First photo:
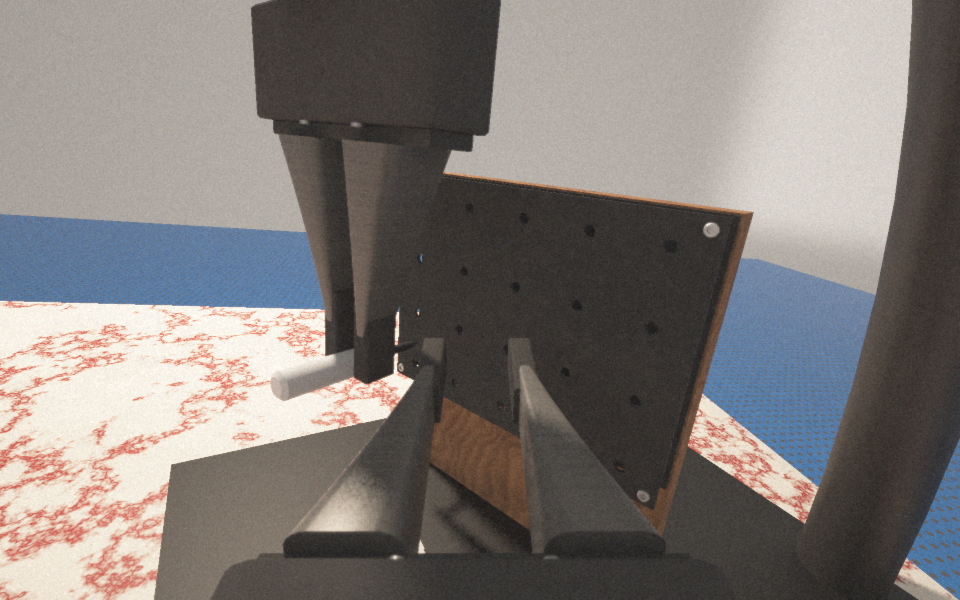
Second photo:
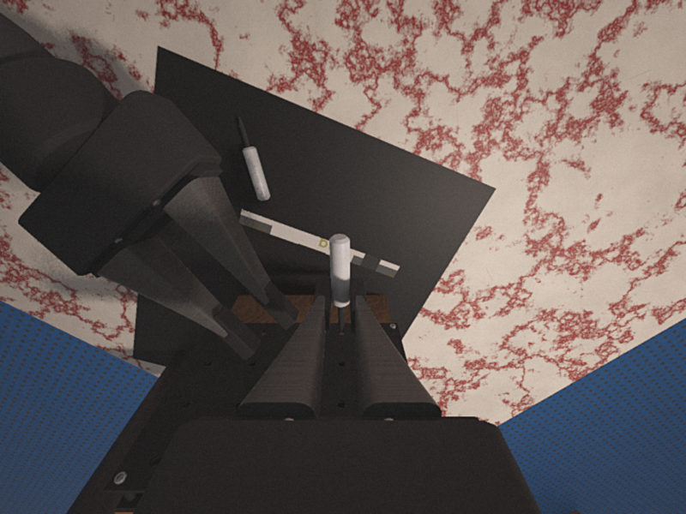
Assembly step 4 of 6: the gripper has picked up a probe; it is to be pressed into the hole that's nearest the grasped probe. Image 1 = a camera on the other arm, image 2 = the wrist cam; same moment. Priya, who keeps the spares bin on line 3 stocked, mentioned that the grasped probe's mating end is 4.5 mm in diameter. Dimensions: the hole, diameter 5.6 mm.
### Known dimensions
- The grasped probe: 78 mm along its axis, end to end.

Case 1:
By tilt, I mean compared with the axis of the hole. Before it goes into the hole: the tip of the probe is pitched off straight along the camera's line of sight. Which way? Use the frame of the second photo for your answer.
Away from the lens
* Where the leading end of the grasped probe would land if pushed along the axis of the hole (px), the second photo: (341, 364)
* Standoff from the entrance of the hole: 34.0 mm
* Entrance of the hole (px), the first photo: (458, 329)
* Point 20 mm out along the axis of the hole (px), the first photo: (435, 338)

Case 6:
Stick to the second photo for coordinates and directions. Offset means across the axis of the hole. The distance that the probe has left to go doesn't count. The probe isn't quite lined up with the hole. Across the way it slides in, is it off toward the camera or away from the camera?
toward

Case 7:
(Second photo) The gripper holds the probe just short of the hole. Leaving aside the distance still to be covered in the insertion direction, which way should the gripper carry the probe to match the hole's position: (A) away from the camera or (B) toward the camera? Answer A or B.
A
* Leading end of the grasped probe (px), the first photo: (417, 342)
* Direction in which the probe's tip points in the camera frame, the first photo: [0.62, -0.16, 0.77]
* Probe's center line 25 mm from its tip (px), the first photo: (380, 354)
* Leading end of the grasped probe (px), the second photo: (341, 331)
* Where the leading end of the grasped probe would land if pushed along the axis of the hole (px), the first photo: (459, 327)
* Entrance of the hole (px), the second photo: (341, 363)
